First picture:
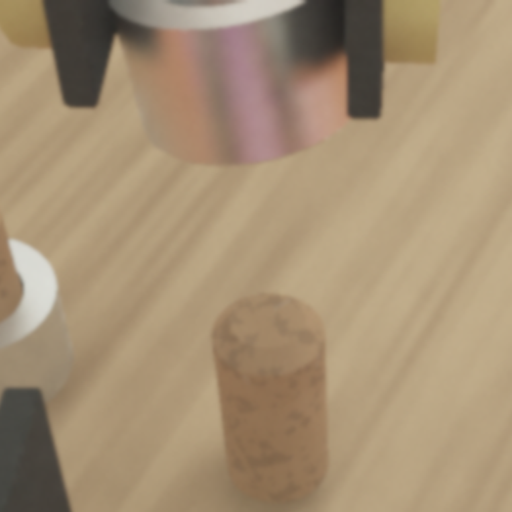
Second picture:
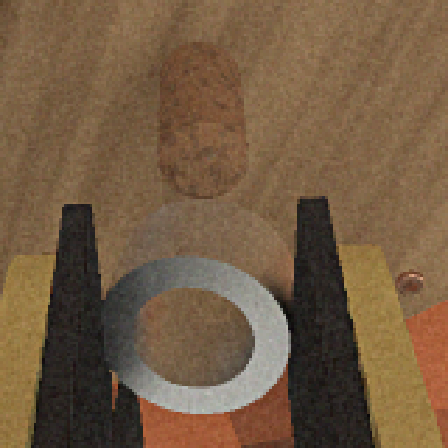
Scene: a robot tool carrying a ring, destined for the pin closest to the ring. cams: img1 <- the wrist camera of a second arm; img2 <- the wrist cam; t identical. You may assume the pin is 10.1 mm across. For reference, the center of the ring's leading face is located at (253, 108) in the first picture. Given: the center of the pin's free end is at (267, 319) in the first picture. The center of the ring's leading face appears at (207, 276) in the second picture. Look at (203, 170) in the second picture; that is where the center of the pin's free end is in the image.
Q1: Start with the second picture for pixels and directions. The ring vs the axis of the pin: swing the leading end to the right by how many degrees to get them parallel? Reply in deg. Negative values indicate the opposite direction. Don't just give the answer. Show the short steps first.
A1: Leading end at (207, 276)
10 mm back along its center line: (193, 337)
If it were straight, that would be at (210, 350)
The difference has a component of 16.1 px to the left
At about 11.39 px/mm, that's 16.1 / 11.39 = 1.4 mm
Its back end leans asin(1.4 / 10) = 8° that way, so its leading end points to the right
Answer: -8

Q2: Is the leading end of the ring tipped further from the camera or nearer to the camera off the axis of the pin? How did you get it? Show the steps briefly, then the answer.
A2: If it were straight, the ring would be seen about 40° from end-on
It's seen about 33° from end-on
Its back end leans 40 - 33 = 7° nearer to the camera, so its leading end points further from the camera
Answer: further

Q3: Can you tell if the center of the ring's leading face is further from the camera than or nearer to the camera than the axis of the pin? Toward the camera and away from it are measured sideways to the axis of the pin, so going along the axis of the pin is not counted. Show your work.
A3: The second picture: leading end at (207, 276), pin at (203, 170)
The first picture: leading end at (253, 108), pin at (267, 319)
Let g be the gap along the axis, d the offset away from the second picture's camera, and s the offset to the right in the second picture
s ≈ -0.1 mm
In the second picture it looks 9.9 mm out along the axis: 0.56 g + 0.83 d = 9.9
In the first picture it looks 15.7 mm out along the axis: 0.71 g - 0.7 d - 0.08 s = 15.7
Solving: g = 20.3 mm, d = -1.8 mm
Answer: nearer

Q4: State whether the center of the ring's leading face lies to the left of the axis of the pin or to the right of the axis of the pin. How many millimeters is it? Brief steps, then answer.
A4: Leading end at (207, 276), pin at (203, 170)
Gap along the axis ≈ 20.4 mm
Pushed straight on, it lands at (202, 156)
Its miss has a component of 0.8 px to the left
Scale that way ≈ 9.1 px/mm
Offset = 0.8 / 9.1 = 0.1 mm
Answer: left, 0.1 mm
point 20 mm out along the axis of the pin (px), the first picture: (253, 128)
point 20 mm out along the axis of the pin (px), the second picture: (208, 289)
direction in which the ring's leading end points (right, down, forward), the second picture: [0.13, -0.60, 0.79]
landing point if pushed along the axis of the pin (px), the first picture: (267, 304)

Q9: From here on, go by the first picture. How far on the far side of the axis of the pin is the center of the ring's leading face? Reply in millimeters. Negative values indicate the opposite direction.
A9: 1.8

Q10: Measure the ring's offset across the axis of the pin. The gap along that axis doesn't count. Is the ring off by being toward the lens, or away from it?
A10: Away from the lens, 1.8 mm.

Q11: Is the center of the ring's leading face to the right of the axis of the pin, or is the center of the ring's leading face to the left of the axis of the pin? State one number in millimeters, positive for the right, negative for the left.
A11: 0.1
